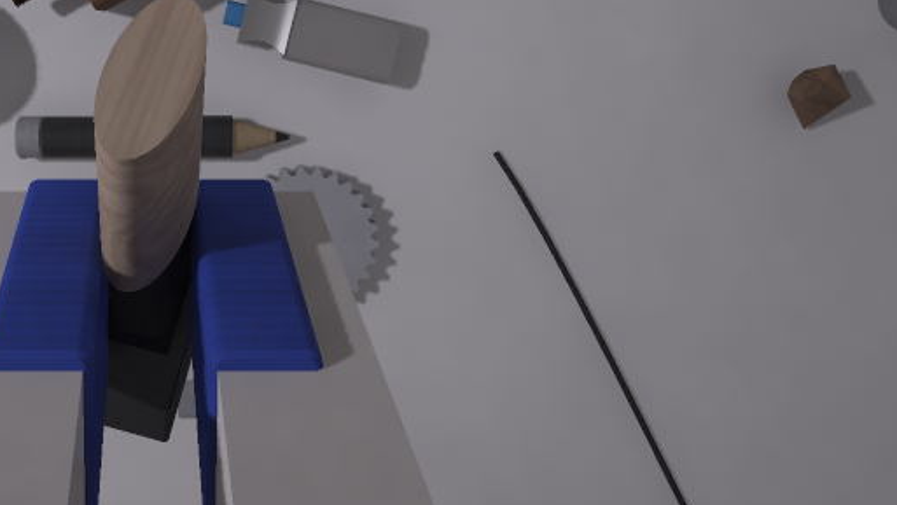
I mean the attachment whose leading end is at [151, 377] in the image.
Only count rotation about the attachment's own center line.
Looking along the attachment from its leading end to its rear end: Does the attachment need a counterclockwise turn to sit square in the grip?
no

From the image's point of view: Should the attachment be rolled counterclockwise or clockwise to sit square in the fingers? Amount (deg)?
16° counterclockwise

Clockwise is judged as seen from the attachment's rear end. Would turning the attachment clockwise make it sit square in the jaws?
no
